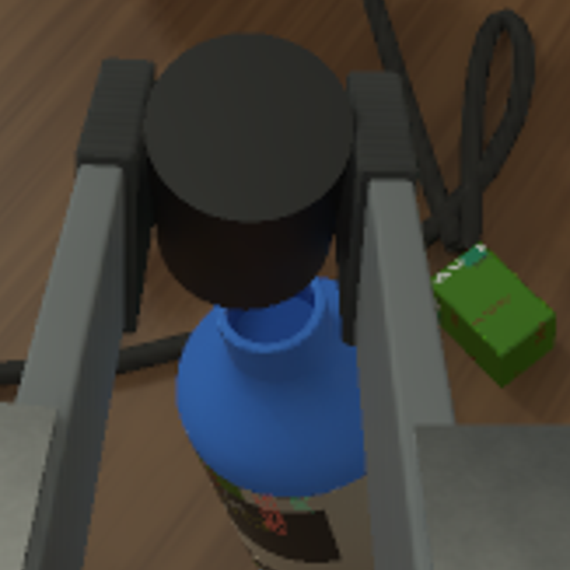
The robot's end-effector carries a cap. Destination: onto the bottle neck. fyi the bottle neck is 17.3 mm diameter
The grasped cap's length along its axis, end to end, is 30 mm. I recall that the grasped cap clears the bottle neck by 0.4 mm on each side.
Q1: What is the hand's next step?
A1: Tilt the cap's rear end 7 deg to the left and 14 deg away from the viewer, pivoting on its leading end. Move the cap 14 mm away from the viewer. Then slide it straight on.
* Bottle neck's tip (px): (269, 303)
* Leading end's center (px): (244, 227)
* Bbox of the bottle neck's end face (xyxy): [213, 255, 325, 352]
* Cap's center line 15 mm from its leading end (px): (246, 180)
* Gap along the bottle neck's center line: 43 mm
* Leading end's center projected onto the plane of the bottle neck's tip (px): (291, 378)
